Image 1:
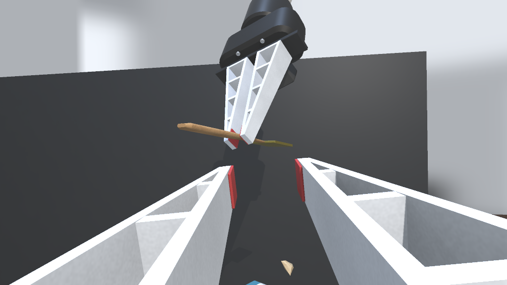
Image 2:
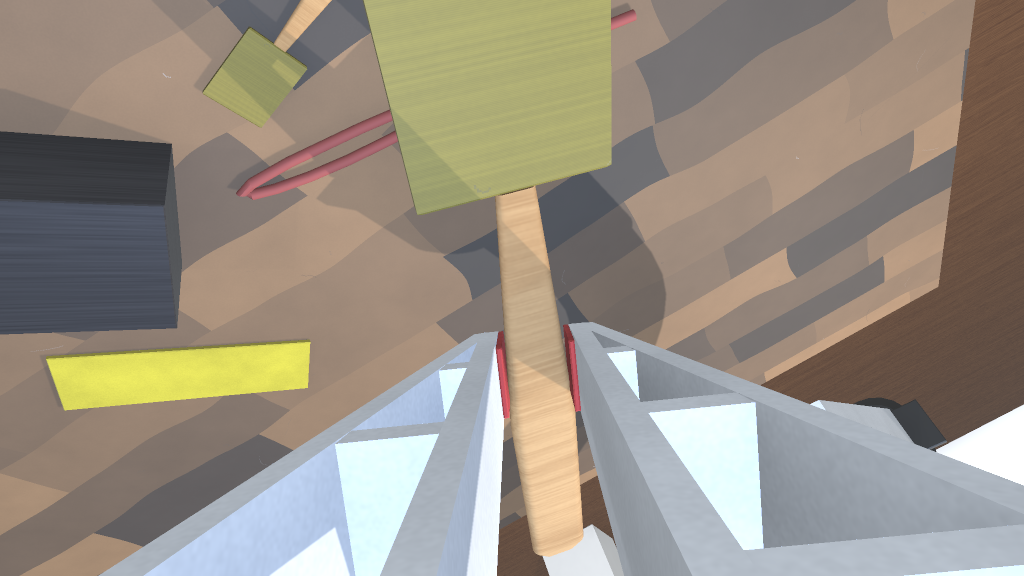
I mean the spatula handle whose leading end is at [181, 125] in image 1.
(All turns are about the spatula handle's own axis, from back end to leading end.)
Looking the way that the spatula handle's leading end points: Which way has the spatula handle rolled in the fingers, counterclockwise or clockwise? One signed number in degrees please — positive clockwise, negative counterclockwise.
-15
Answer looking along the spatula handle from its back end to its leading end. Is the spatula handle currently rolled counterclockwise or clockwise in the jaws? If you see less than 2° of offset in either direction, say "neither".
counterclockwise
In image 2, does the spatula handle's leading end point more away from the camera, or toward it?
away
